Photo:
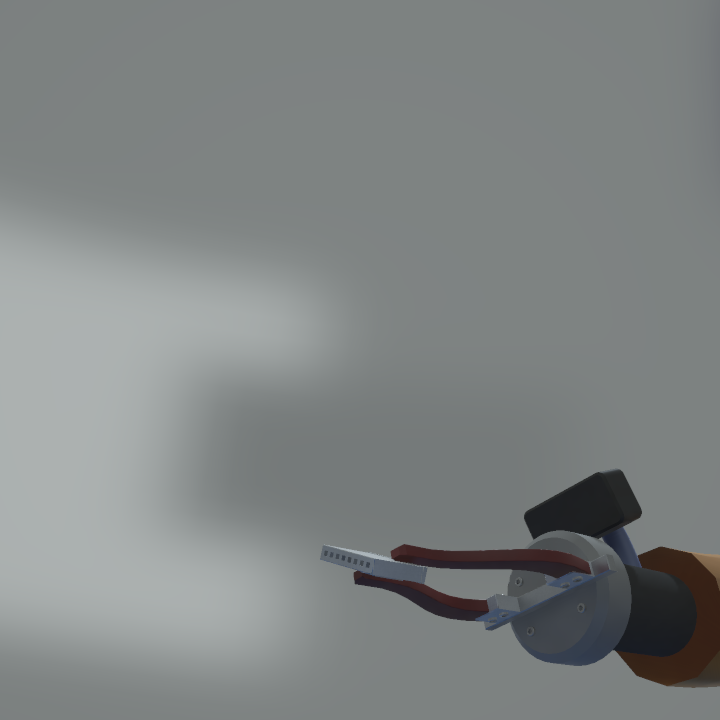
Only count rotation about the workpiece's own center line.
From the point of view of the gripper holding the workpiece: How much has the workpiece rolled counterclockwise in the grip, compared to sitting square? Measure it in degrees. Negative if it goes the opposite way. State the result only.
32

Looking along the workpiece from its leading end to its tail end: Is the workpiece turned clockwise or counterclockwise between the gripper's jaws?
clockwise

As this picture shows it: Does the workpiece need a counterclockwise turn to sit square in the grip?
yes

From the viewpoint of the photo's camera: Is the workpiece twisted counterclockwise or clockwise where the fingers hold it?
clockwise
